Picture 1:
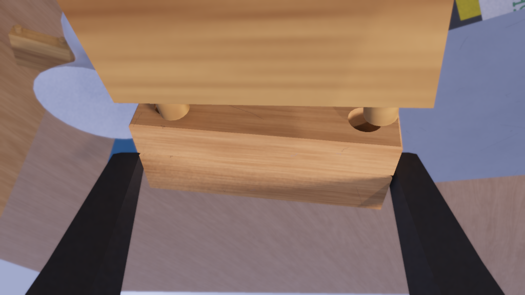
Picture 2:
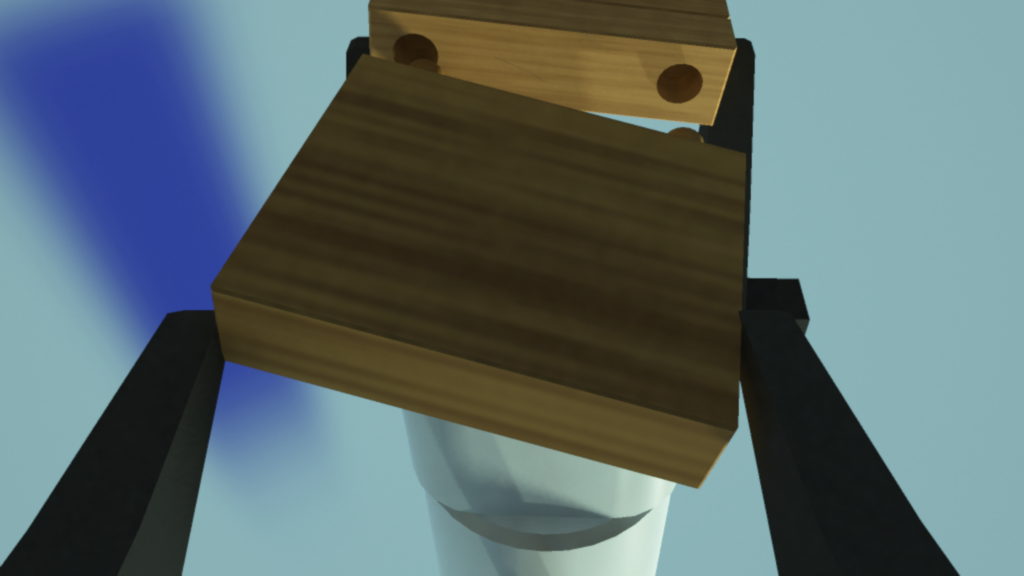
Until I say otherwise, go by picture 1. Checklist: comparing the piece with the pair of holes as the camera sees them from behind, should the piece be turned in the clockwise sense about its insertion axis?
No
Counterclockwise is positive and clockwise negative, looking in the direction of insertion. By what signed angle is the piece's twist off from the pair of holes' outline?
-4.0°
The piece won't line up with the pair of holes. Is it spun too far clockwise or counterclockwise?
It's spun 4.0° too far clockwise.
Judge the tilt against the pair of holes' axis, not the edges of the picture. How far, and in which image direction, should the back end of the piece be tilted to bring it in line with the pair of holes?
8.6° to the right
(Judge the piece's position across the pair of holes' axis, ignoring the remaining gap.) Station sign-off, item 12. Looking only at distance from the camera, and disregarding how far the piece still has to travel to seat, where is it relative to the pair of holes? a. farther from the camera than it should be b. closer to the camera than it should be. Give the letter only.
b
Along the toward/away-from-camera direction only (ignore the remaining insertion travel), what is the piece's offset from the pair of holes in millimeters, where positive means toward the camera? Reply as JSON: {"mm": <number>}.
{"mm": 4.9}
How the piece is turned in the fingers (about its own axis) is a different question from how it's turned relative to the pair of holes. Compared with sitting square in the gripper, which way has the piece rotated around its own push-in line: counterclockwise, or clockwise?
It has rotated clockwise, by 7.7 degrees.
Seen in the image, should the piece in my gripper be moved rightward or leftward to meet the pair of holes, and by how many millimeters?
Leftward, 1.3 mm
